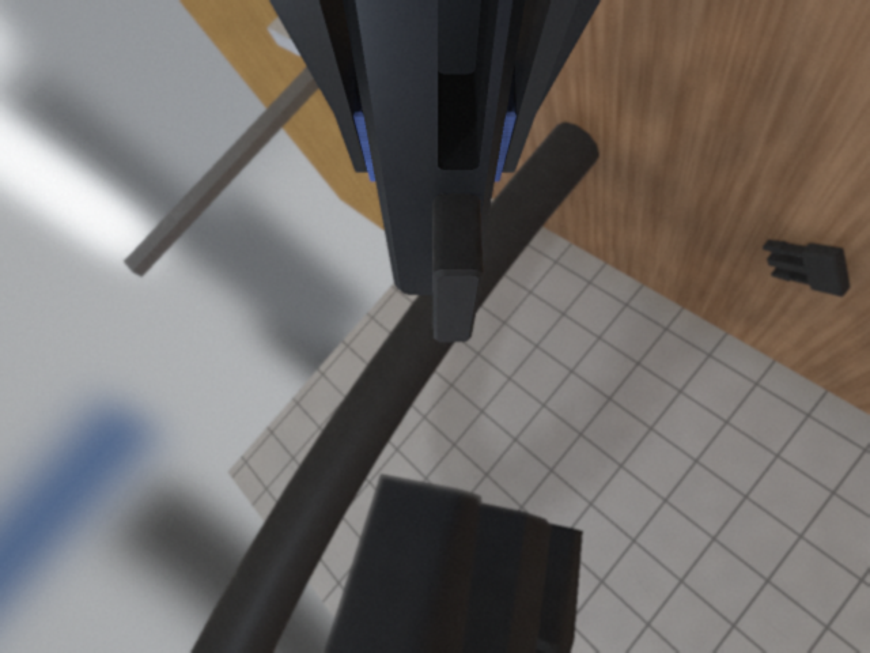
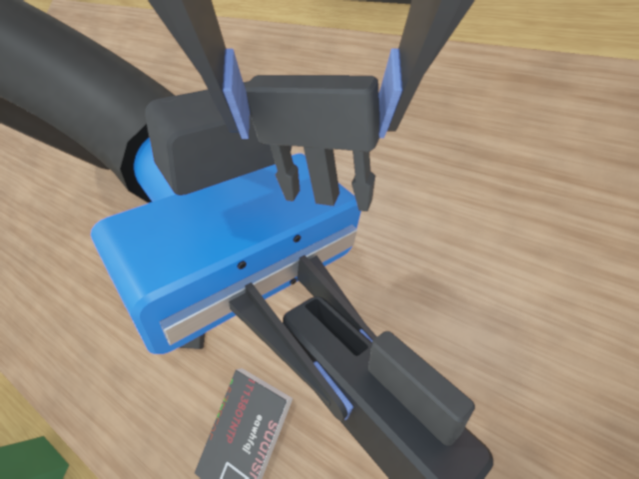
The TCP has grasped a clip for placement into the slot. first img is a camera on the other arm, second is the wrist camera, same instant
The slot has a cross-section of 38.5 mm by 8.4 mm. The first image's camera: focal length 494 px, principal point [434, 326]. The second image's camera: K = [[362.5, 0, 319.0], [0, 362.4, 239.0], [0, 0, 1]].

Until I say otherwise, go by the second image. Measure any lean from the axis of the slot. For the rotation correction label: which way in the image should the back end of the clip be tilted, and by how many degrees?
Right, 8°
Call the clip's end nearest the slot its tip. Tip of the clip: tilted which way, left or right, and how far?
8° to the right
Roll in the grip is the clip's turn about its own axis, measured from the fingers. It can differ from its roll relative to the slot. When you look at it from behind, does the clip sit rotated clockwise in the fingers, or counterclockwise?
clockwise
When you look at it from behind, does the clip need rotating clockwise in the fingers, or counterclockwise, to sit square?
counterclockwise
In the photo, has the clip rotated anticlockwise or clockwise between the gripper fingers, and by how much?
It has rotated 22° clockwise between the fingers.
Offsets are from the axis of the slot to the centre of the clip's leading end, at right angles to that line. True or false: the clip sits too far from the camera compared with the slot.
True
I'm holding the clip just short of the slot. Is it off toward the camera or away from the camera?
It's off away from the camera.
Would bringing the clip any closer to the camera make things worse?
No
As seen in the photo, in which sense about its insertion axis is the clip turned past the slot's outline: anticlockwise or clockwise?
anticlockwise
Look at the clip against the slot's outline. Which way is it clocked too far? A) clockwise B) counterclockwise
B
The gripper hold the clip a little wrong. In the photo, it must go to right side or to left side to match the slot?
Right side
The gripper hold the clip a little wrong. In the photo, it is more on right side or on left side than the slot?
Left side
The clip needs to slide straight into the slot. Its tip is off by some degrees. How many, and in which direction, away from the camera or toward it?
9 degrees, away from the camera.
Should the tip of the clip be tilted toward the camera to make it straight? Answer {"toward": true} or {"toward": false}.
{"toward": true}
